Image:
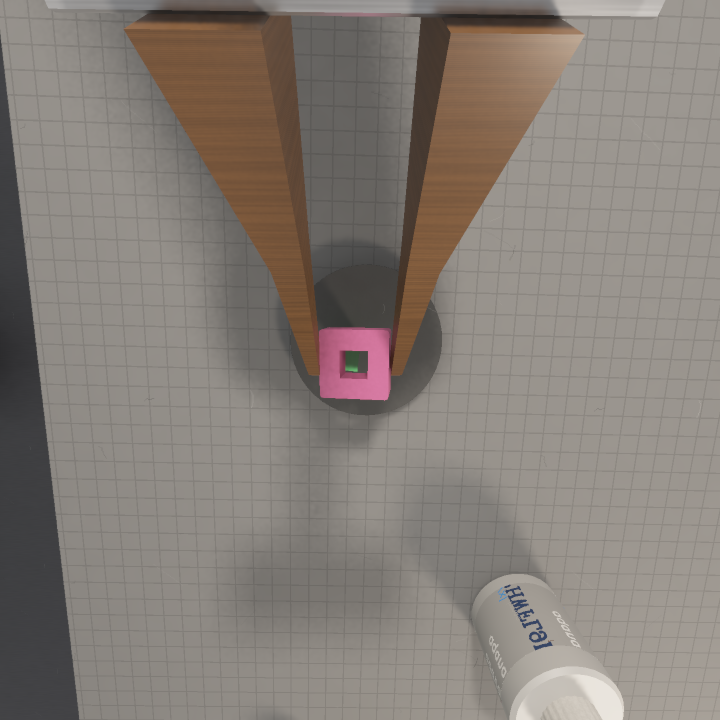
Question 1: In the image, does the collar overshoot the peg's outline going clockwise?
No.

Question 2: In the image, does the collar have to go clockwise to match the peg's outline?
Yes.

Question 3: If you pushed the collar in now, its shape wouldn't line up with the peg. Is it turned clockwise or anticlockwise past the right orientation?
It's turned anticlockwise past it.

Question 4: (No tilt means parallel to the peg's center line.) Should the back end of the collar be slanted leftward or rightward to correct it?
It should be slanted rightward.

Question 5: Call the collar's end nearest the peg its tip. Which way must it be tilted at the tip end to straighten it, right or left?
left

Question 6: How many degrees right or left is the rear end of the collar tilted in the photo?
8.9° left.

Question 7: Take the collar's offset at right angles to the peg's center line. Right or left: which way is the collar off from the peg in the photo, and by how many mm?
Right, 4.6 mm

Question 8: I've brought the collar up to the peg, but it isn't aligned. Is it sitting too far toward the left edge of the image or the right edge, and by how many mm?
The right edge, 4.6 mm

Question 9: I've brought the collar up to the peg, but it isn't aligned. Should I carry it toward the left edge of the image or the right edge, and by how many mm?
The left edge, 4.6 mm
